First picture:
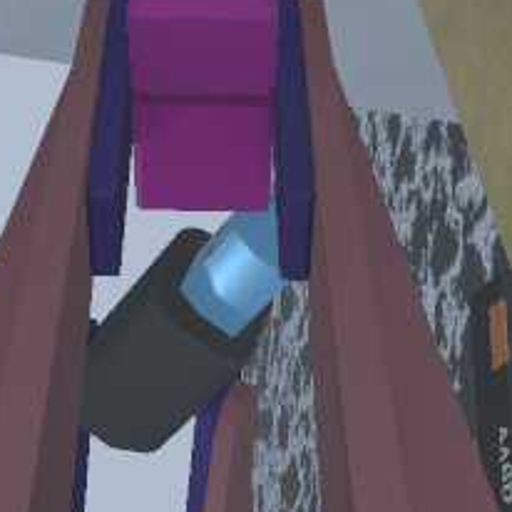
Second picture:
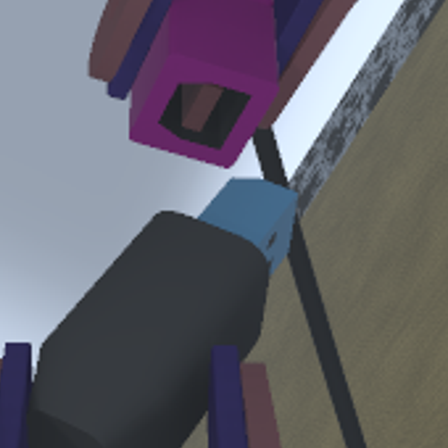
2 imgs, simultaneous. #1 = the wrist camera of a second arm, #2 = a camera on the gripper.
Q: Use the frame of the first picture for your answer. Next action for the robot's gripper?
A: Swing the held connector's tail end 28° right and 4° towards the camera, pivoting on its leading end. Turn it 19° clockwise, as seen from its tail end. Move the held connector 6.9 mm left and 1.2 mm towards the camera. Then slide it straight in.
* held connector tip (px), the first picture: [272, 231]
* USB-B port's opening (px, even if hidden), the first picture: [203, 159]
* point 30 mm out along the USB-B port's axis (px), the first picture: [202, 357]
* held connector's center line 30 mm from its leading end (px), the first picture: [139, 372]
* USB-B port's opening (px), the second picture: [202, 113]
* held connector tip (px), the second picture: [261, 209]
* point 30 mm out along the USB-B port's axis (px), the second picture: [202, 332]
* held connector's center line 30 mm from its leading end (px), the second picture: [114, 394]
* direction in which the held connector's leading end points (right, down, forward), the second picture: [0.54, -0.58, 0.61]
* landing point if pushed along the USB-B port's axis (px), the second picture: [258, 137]
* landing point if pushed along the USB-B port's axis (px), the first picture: [276, 153]

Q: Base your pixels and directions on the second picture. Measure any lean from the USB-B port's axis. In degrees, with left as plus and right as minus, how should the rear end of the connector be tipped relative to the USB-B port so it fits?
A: -27°

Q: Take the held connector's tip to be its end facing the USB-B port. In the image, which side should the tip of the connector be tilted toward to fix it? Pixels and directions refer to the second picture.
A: Left

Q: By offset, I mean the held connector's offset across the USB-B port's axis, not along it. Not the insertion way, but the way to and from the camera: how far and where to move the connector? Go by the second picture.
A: 3.8 mm closer to the camera

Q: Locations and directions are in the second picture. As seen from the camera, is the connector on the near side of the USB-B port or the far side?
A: far
